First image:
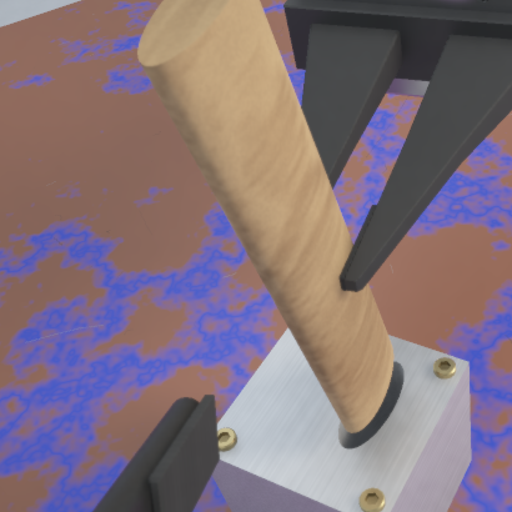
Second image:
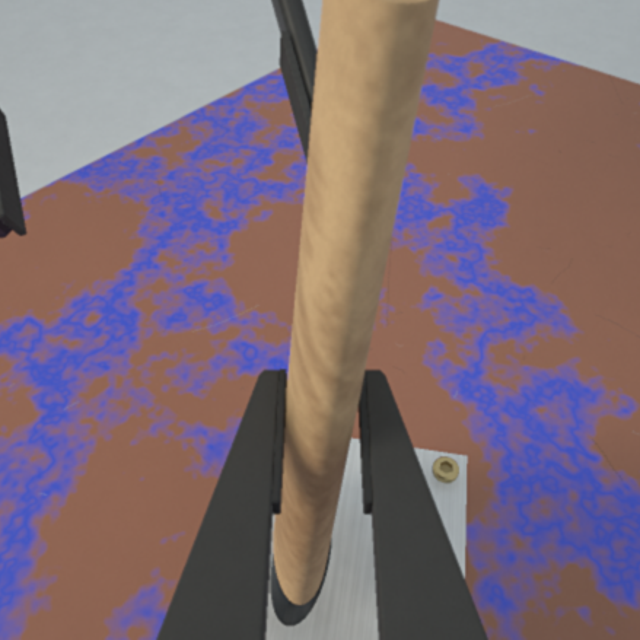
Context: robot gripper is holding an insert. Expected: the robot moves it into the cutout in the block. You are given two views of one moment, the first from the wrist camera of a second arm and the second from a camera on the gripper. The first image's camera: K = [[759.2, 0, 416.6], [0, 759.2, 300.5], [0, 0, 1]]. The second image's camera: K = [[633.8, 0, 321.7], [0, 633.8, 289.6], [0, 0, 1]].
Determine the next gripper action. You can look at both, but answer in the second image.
Swing the insert's top 6 deg to the left and 5 deg toward the viewer, pivoting on its tip. Twist it 10 deg clockwise, as seen from its top. Then push it straight in.
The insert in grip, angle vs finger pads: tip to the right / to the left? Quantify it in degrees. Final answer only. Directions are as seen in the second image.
left, 6 deg
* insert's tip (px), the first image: (368, 382)
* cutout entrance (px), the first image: (372, 403)
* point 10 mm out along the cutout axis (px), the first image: (368, 383)
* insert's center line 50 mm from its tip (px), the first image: (316, 270)
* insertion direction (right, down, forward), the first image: [0.06, 0.66, 0.75]
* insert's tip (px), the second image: (300, 534)
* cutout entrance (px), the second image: (302, 553)
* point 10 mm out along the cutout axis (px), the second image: (301, 535)
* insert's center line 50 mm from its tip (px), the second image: (322, 382)
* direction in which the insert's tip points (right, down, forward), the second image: [-0.10, 0.77, 0.63]
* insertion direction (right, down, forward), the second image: [0.00, 0.71, 0.71]
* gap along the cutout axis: 10 mm
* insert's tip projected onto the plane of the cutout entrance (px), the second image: (302, 553)
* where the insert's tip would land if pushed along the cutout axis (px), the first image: (372, 403)
